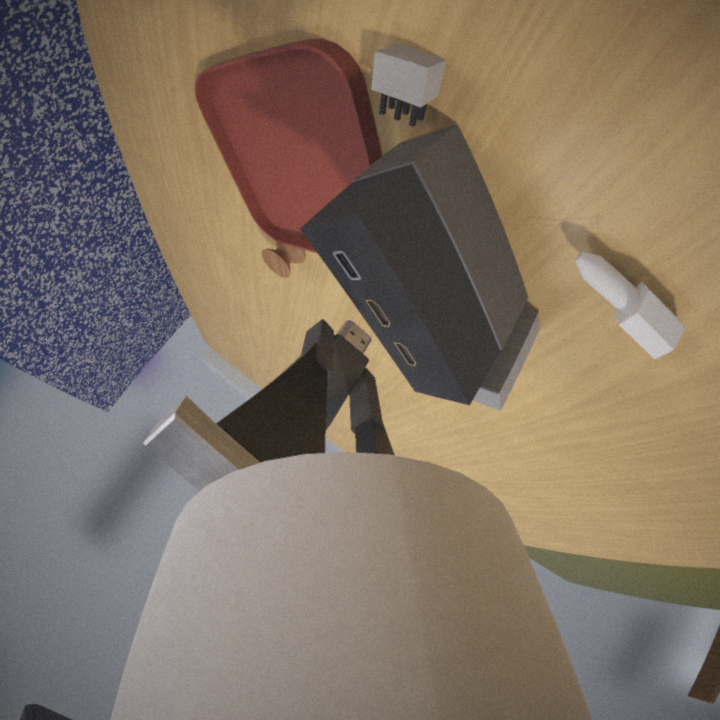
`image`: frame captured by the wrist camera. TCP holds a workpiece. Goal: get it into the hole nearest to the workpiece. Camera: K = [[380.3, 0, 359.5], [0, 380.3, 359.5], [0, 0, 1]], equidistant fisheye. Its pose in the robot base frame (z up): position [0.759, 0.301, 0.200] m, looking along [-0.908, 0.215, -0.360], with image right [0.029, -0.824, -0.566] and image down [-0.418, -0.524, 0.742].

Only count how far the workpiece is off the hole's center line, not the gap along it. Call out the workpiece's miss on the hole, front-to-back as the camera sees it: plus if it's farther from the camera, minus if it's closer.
+3 mm
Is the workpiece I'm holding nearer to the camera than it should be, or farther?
It's farther than it should be.
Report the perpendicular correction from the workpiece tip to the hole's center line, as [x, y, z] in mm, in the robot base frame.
[2.2, -2.8, 0.0]
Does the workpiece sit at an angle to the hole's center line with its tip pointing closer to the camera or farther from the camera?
closer
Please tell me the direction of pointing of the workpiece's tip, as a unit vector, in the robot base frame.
[0.10, 0.07, -0.99]
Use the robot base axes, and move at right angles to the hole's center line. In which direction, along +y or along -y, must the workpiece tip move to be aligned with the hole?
-y
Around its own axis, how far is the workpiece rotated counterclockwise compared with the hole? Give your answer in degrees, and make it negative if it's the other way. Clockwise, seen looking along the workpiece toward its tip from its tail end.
13
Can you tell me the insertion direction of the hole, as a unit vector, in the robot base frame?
[0.00, 0.00, -1.00]
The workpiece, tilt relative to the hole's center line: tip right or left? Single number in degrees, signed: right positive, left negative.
-6
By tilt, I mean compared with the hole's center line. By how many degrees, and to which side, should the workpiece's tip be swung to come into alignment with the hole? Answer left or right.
6 degrees, right
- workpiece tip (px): (360, 329)
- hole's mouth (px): (379, 313)
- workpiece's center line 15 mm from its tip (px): (341, 358)
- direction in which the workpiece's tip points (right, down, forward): [0.50, -0.82, 0.28]
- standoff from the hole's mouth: 10 mm
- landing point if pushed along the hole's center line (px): (373, 313)
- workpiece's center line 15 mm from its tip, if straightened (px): (339, 356)
